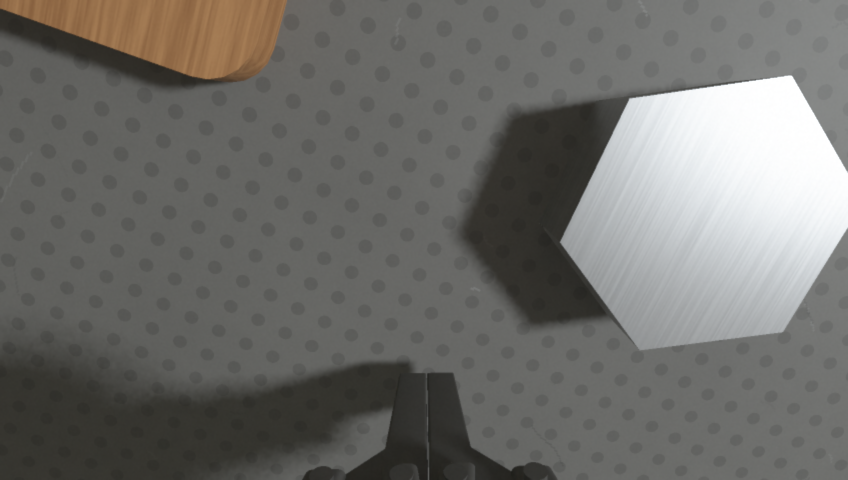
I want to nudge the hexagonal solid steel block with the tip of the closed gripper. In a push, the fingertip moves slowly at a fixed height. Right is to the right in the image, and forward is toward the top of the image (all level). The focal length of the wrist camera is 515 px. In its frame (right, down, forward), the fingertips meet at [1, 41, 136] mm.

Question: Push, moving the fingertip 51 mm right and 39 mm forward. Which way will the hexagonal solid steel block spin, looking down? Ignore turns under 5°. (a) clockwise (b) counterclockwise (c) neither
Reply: c
